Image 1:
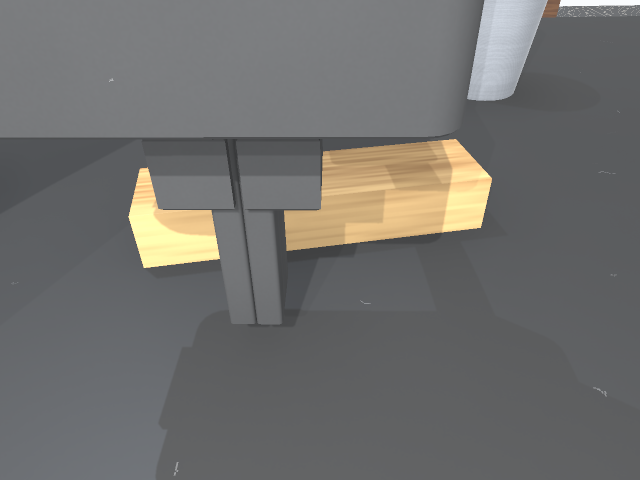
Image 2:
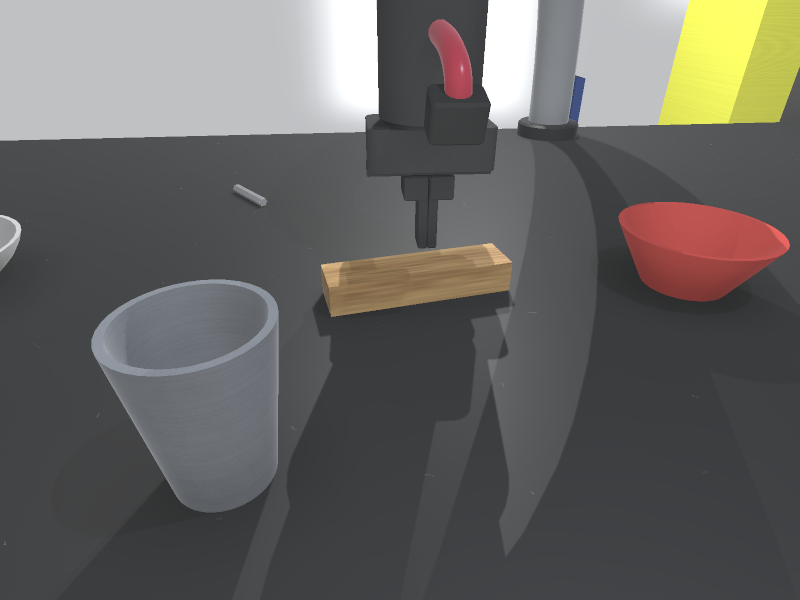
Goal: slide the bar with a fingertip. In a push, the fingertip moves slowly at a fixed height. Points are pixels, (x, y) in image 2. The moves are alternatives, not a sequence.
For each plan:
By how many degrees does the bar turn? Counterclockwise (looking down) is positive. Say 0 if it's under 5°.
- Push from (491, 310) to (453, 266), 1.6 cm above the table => 23
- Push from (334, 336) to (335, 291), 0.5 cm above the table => -22
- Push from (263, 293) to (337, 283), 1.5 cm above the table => 0
